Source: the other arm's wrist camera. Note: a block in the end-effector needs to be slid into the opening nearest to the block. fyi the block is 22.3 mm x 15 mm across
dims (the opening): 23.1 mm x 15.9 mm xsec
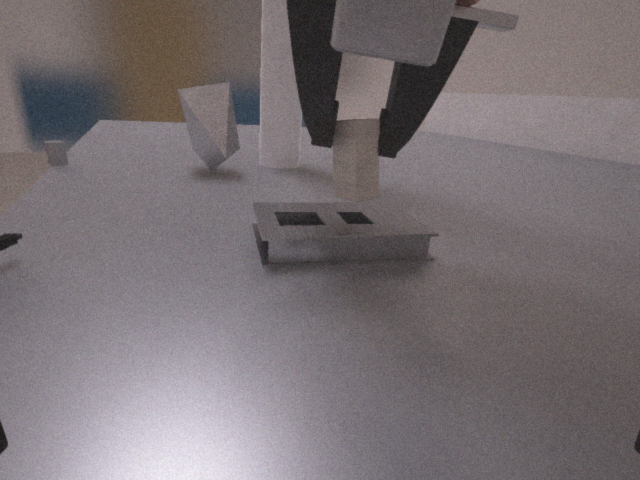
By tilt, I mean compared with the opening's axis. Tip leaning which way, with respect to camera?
Toward the camera.

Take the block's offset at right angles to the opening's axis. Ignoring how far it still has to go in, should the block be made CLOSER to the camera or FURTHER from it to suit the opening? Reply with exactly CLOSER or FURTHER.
FURTHER

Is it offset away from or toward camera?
Toward

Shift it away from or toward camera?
Away

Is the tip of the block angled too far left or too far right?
Too far right

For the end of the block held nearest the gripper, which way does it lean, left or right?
left

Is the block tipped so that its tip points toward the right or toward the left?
Its tip points toward the right.
